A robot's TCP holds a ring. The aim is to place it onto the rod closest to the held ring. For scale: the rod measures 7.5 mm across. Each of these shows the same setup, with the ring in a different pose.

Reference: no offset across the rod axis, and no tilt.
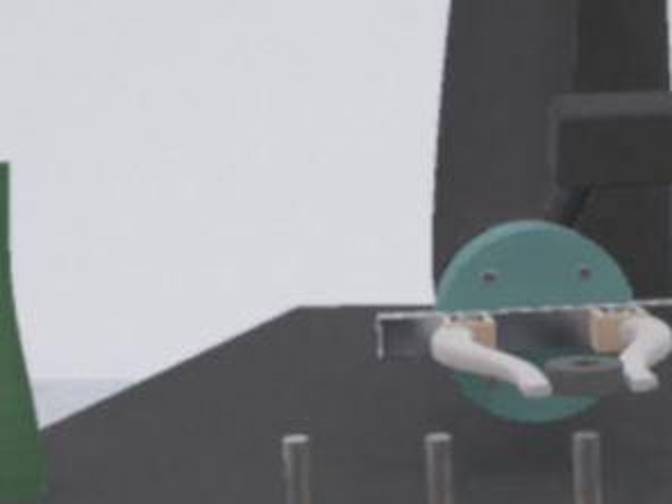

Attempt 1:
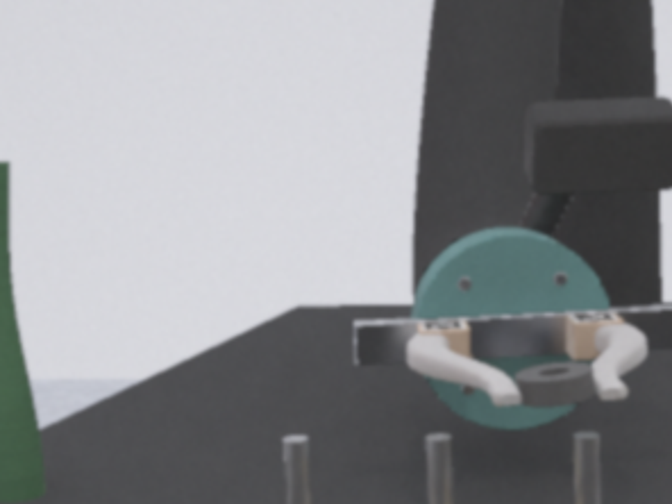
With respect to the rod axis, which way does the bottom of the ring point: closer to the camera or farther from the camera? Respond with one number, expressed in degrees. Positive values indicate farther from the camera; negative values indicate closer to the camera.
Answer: 1
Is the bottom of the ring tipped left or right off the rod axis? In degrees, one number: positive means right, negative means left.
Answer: 5

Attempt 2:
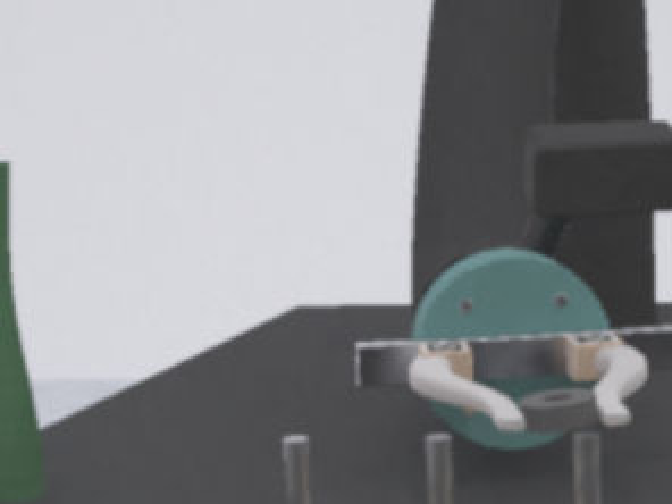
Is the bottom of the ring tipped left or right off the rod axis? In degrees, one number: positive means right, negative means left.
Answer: 5

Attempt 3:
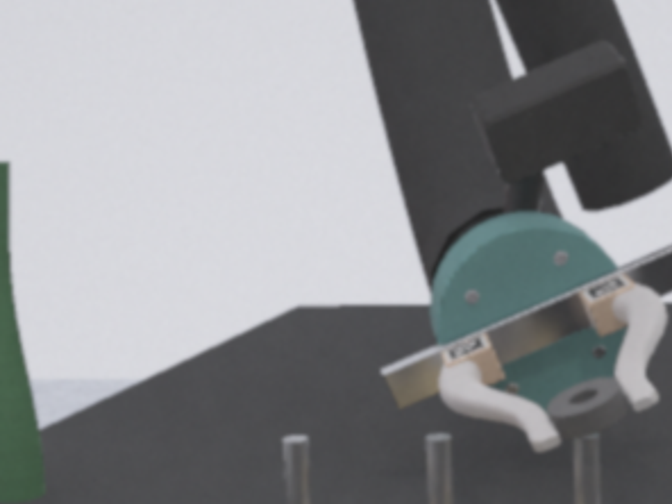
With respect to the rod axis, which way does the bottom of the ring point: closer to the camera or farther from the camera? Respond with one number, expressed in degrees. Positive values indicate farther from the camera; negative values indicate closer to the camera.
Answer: 10
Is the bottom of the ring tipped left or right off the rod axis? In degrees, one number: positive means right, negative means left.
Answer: 20
